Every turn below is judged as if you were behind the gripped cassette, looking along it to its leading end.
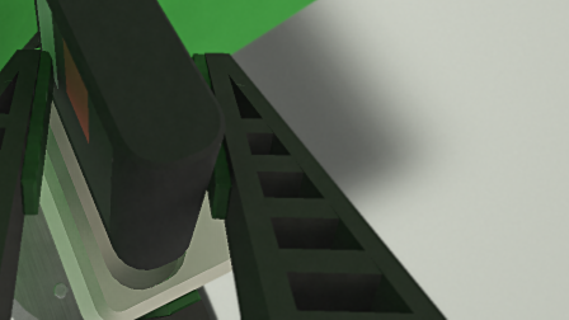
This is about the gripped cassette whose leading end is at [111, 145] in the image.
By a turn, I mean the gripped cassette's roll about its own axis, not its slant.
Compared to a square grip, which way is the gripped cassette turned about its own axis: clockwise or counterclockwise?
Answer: Counterclockwise
